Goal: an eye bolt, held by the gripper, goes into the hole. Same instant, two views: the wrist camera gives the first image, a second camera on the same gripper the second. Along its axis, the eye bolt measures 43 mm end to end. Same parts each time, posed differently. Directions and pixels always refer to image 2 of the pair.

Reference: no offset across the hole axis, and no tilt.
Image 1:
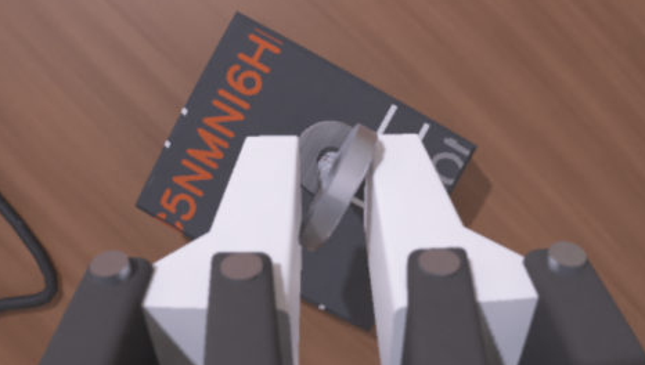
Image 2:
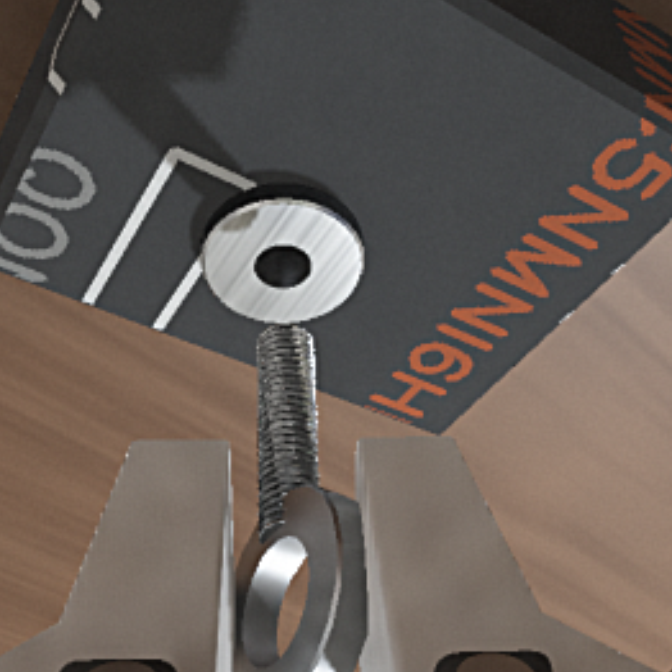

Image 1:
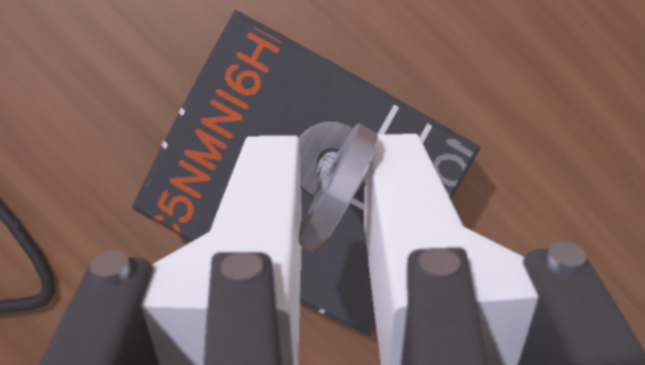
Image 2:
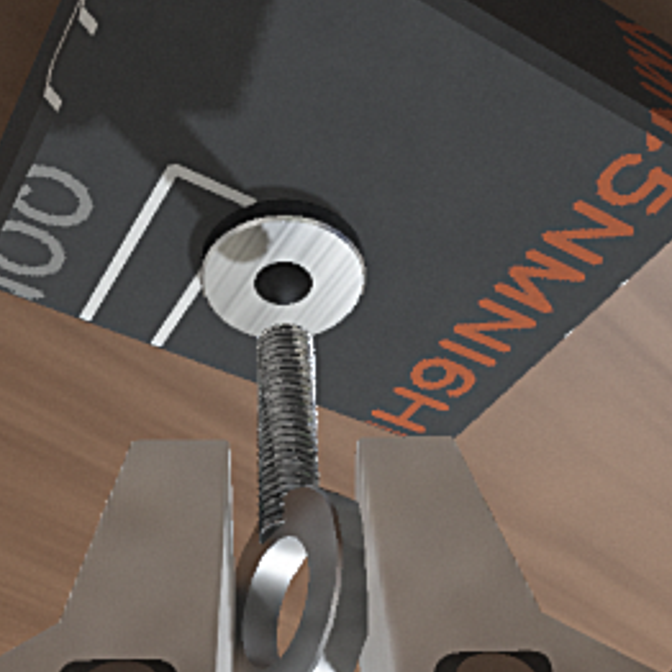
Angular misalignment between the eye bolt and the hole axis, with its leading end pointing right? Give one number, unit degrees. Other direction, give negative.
0.2
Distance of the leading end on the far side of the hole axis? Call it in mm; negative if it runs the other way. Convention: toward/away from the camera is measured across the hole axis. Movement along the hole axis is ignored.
0
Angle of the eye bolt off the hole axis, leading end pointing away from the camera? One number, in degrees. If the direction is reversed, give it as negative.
0.0
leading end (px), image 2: (285, 341)
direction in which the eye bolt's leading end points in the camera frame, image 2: [-0.03, -0.79, 0.61]

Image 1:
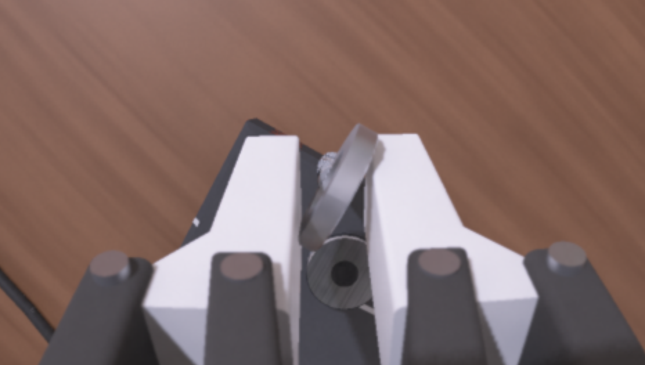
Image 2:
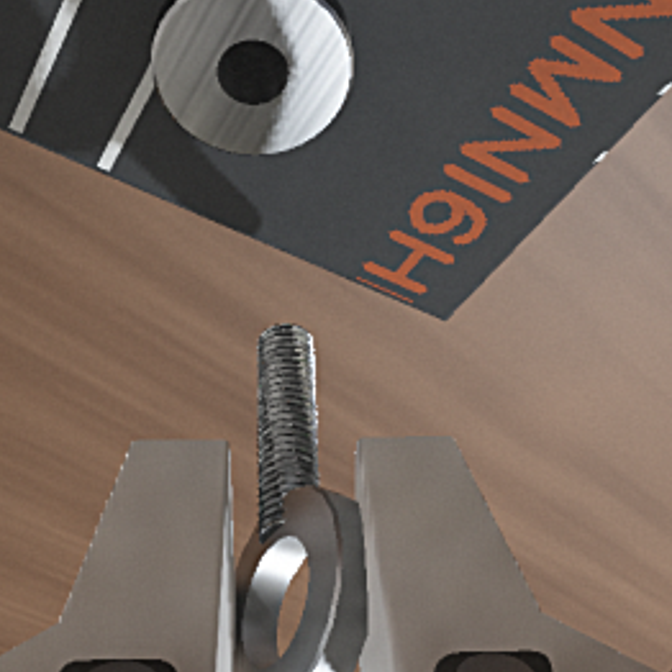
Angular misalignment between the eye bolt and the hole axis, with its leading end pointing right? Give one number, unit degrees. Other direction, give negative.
0.0
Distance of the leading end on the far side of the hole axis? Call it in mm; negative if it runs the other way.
27
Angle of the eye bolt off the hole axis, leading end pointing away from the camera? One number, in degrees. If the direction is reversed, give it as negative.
0.0
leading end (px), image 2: (285, 341)
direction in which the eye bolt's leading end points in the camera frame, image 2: [-0.03, -0.79, 0.61]

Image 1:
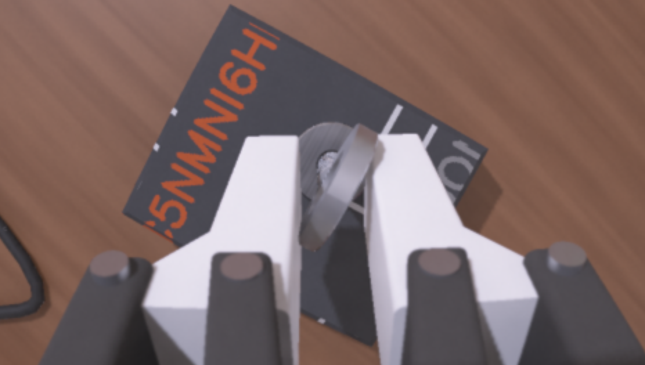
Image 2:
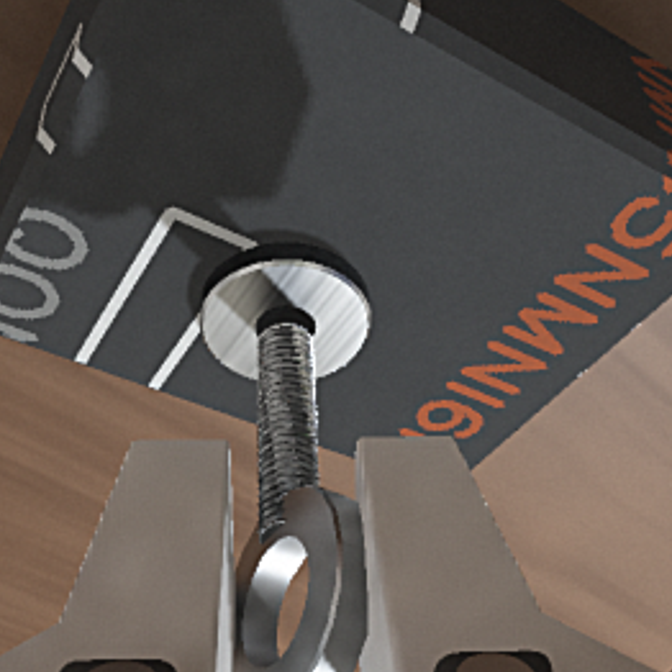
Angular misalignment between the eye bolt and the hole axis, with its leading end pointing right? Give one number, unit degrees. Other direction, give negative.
0.1
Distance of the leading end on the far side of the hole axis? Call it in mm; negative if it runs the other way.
0
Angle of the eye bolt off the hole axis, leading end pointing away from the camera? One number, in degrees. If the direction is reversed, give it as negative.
-0.2
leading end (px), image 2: (285, 341)
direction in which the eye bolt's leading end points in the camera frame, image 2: [-0.03, -0.79, 0.61]
